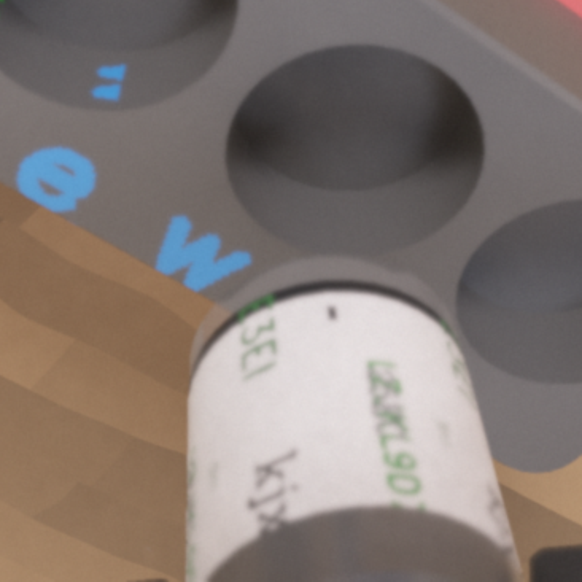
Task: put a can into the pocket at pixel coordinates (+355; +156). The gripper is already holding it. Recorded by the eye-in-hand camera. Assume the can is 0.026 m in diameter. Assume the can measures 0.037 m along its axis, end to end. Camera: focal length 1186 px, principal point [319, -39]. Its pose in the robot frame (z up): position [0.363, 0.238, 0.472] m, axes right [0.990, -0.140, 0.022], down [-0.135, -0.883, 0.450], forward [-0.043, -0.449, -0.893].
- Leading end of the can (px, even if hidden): [322, 346]
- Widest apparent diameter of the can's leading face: 223 px
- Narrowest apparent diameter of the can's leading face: 168 px
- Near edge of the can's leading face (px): [316, 258]
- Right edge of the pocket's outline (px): [484, 149]
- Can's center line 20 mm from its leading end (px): [344, 520]
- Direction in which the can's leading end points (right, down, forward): [-0.09, -0.43, 0.90]
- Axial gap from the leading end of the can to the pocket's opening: 15 mm
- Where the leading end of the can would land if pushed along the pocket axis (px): [319, 244]
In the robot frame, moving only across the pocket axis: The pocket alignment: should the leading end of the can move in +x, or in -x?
+x
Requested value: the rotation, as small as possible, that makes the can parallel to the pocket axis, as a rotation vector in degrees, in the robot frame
[1, -4, 0]
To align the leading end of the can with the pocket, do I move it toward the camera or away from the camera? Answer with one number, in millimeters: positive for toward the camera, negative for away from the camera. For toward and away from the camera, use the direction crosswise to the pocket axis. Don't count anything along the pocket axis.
12
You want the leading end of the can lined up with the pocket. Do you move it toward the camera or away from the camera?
Toward
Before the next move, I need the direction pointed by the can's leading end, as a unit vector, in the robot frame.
[-0.07, -0.01, -1.00]
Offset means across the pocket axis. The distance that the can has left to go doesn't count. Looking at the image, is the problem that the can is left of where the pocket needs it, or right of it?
It's left of it.
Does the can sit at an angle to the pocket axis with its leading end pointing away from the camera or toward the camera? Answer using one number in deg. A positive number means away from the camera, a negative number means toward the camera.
1
